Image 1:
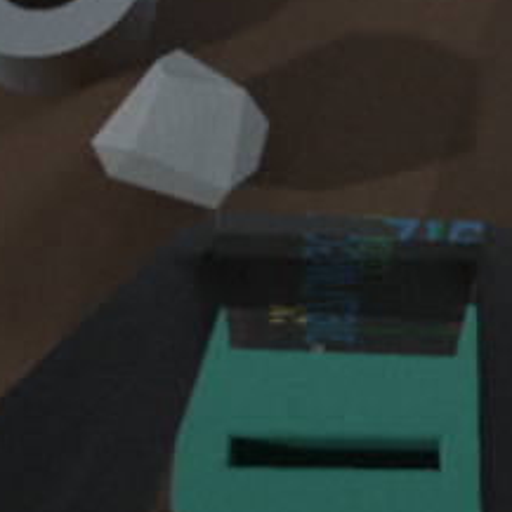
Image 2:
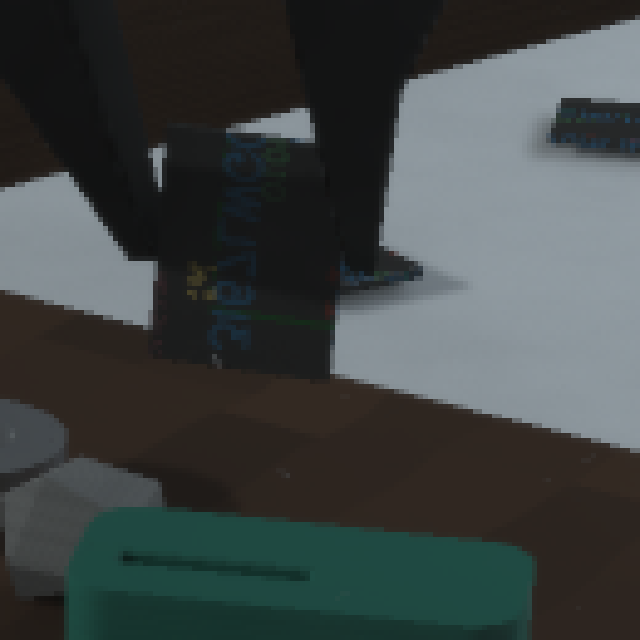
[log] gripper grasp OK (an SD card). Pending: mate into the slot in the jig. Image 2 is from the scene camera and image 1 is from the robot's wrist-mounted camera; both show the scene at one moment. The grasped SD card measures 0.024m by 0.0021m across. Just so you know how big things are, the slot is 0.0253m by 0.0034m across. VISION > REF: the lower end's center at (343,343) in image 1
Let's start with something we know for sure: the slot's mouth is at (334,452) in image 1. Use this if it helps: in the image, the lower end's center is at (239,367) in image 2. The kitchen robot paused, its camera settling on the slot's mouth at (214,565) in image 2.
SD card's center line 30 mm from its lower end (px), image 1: (349,235)
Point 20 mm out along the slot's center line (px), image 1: (329,401)
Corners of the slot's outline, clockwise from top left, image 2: (123,550), (310,569), (307,580), (118,560)
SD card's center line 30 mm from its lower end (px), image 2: (258,150)
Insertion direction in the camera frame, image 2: [-0.05, 0.92, 0.40]
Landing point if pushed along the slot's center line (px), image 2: (231,555)
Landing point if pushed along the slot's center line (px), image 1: (349,417)
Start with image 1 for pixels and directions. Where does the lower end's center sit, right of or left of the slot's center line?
Right
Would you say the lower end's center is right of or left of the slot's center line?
Right
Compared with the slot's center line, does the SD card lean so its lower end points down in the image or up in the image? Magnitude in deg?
0 degrees
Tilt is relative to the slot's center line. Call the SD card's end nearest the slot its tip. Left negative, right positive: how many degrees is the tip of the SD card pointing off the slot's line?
-3°
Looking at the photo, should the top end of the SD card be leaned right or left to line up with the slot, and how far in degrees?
Left, 3°
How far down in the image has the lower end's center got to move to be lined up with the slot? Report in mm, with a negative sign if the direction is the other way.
3.9
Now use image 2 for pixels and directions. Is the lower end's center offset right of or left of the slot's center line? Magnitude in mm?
Right, 2.1 mm
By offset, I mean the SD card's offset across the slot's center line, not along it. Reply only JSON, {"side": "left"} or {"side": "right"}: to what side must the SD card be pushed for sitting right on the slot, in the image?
{"side": "left"}
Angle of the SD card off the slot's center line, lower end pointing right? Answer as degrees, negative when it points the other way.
-3
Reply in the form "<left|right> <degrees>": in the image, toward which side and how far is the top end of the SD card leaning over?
right 3
